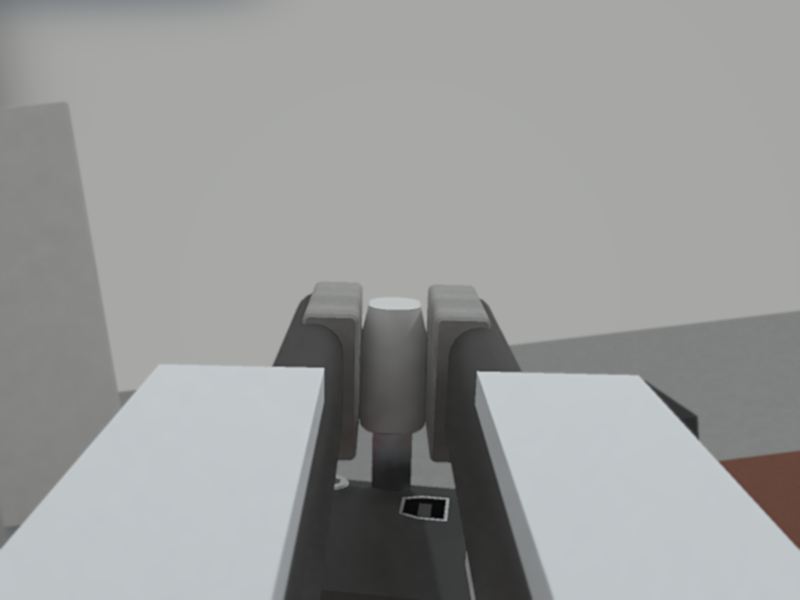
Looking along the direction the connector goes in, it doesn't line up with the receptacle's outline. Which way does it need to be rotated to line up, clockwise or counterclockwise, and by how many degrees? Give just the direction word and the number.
clockwise 7.6
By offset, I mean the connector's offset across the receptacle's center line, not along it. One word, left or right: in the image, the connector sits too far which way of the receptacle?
left
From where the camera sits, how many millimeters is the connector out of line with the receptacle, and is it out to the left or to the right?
6.5 mm, to the left
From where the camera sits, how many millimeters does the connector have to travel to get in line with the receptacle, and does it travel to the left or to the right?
6.5 mm, to the right
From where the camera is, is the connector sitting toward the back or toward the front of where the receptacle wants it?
back
